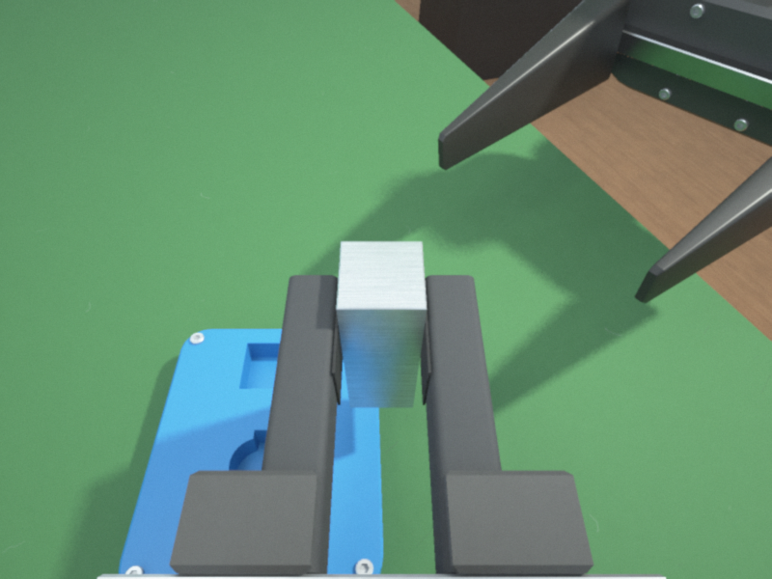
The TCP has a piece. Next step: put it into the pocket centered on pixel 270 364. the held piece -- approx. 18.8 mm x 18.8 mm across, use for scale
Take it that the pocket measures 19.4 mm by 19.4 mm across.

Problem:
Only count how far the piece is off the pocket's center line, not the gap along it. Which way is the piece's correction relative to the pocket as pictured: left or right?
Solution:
Left
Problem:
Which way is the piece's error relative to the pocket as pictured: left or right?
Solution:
Right
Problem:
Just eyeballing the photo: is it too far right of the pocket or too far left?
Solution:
It's too far right.
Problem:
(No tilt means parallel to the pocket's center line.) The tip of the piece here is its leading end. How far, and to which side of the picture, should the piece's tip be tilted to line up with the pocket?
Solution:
3° to the left
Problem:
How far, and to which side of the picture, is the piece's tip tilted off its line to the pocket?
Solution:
3° to the right
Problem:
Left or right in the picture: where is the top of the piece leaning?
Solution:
Left
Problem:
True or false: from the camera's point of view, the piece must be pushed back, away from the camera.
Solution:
True
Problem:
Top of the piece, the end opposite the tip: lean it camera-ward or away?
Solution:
Away
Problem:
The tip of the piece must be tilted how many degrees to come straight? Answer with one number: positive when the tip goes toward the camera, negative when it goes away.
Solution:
+4°
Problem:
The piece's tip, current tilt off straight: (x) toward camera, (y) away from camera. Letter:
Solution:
y
